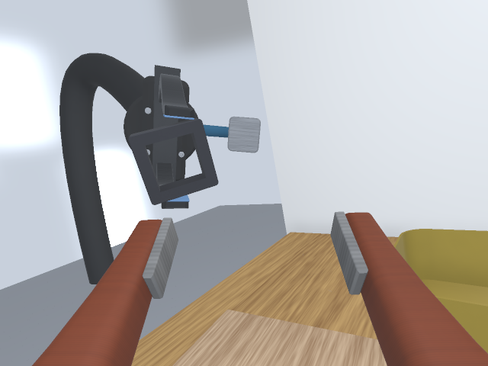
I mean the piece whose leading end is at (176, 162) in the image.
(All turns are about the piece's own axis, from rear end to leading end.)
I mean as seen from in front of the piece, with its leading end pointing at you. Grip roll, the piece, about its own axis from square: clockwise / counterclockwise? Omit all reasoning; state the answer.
counterclockwise
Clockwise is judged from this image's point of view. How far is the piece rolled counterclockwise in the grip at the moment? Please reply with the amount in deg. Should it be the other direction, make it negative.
19
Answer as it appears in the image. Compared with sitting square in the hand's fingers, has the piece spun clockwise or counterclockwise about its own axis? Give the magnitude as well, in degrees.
counterclockwise, 19°
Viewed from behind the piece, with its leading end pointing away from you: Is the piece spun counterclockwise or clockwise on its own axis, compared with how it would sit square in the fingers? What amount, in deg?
clockwise, 19°
